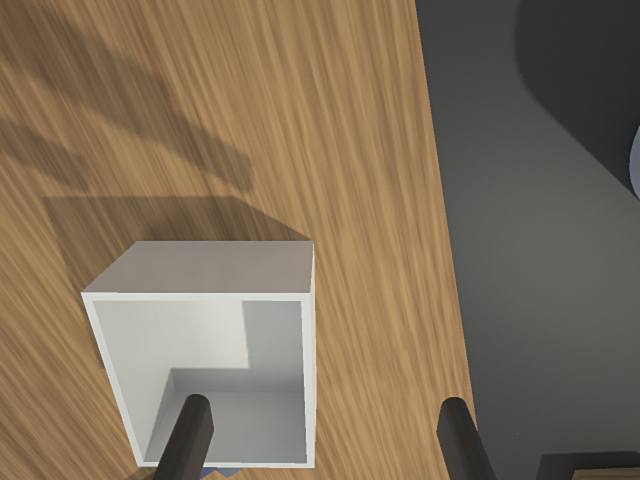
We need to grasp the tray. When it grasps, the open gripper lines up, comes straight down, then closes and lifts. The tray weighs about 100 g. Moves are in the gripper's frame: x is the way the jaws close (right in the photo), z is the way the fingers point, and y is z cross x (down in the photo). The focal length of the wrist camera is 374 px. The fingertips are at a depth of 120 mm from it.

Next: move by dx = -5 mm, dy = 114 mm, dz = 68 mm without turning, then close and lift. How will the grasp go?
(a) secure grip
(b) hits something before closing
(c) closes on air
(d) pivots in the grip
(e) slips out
c
